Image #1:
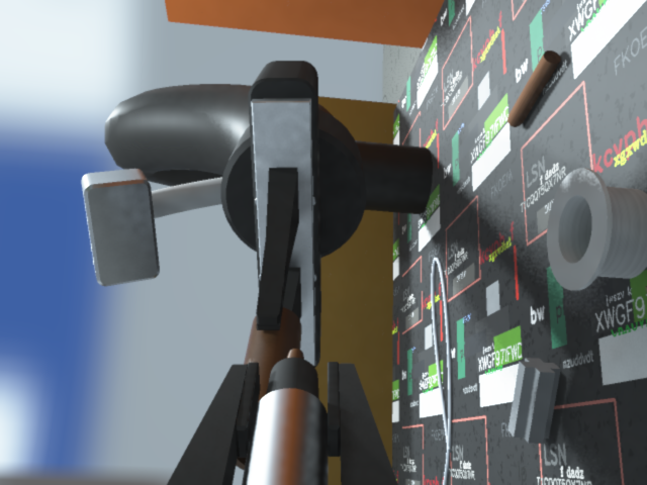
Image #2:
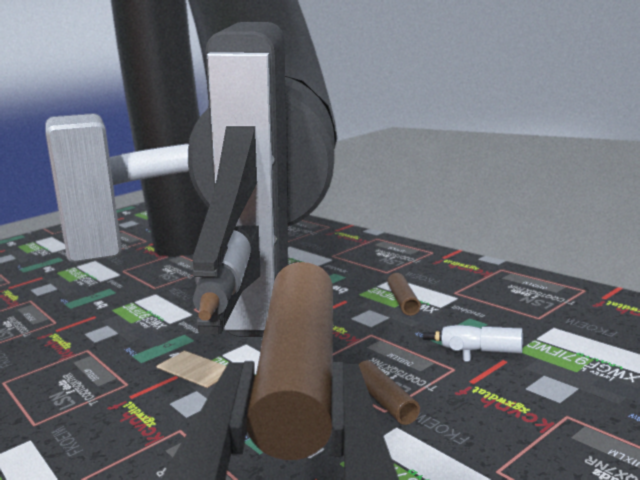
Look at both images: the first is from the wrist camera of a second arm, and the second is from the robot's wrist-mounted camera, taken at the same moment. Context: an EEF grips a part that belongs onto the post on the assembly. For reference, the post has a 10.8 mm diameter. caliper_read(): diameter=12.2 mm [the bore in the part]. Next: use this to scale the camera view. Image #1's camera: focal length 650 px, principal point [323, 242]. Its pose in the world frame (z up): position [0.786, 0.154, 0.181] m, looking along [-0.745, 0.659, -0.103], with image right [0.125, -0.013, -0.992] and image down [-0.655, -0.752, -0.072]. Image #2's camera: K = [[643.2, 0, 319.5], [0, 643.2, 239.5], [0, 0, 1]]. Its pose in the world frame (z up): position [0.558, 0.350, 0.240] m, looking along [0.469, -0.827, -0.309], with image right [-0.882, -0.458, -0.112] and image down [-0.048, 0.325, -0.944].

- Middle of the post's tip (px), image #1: [296, 354]
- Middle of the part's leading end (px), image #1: [259, 449]
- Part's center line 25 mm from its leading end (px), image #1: [268, 385]
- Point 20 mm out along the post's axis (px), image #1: [299, 309]
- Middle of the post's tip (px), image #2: [204, 315]
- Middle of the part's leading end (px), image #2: [303, 288]
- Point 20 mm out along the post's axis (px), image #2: [188, 356]
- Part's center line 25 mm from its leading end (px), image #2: [297, 339]
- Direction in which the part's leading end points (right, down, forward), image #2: [0.02, -0.38, 0.92]
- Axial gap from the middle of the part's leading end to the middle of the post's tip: 0.18 cm
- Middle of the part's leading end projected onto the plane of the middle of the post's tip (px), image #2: [303, 285]
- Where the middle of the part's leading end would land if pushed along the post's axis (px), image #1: [258, 454]

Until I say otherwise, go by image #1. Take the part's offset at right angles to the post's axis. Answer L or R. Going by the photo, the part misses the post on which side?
L

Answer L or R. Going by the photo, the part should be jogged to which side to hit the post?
R

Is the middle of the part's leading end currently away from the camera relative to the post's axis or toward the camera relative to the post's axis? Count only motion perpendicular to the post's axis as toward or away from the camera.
Away

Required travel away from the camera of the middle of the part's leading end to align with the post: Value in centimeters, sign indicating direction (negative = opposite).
-2.78

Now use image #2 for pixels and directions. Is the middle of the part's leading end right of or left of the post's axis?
Right

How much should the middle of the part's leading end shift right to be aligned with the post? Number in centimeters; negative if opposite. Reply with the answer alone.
-2.35

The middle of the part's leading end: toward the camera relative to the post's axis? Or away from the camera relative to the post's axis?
Toward

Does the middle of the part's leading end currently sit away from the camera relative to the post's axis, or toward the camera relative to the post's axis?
Toward
